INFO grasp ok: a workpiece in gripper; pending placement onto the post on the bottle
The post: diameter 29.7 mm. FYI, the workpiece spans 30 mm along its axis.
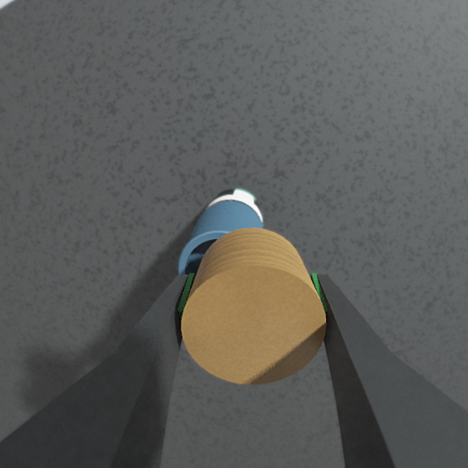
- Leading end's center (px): x=251, y=278
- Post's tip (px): x=220, y=273
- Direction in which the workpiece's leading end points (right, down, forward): [-0.02, -0.37, 0.93]
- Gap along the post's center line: 5.1 mm
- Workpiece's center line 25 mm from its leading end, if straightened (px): x=251, y=321
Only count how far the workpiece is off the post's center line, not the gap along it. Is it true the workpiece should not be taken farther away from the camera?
No
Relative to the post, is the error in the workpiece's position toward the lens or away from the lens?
Toward the lens
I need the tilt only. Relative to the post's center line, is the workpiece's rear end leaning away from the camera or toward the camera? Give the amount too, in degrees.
0°
